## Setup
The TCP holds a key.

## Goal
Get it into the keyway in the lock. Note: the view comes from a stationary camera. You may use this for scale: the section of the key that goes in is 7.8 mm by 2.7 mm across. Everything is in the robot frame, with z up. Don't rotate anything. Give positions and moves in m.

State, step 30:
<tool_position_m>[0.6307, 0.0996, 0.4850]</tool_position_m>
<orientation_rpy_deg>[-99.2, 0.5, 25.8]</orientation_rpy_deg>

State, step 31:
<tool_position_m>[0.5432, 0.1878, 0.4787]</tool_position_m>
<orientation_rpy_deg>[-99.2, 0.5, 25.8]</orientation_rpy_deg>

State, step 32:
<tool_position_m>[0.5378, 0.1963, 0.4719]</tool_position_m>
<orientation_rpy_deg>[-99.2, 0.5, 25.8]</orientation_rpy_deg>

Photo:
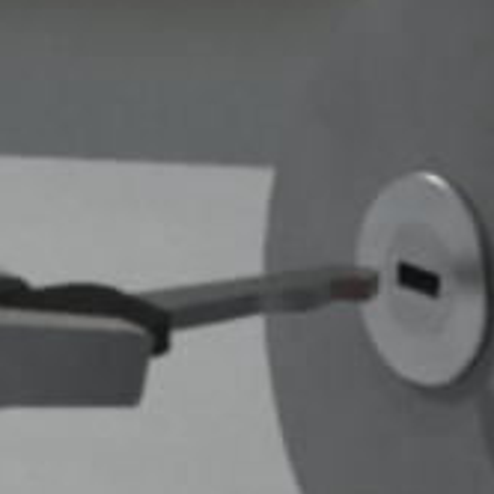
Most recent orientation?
[-99.2, 0.5, 25.8]
